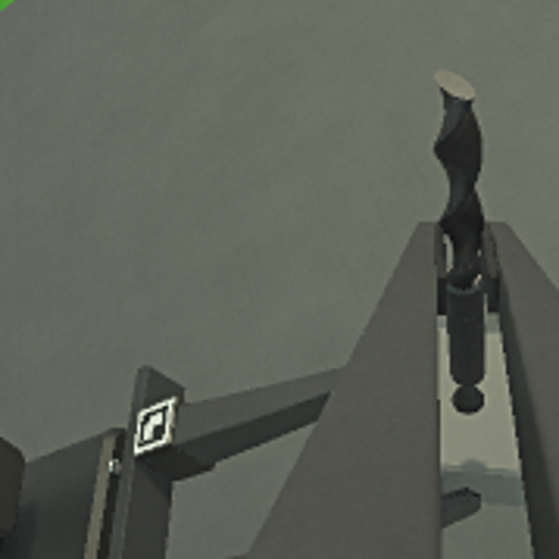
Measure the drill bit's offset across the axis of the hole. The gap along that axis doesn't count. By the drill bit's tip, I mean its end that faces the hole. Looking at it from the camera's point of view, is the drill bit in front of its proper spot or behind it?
front

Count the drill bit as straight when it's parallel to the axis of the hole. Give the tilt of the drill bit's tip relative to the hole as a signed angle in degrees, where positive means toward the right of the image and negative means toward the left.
+3.3°

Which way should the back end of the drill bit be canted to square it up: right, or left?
It should be canted right.

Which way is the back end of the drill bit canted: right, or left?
It's canted left.
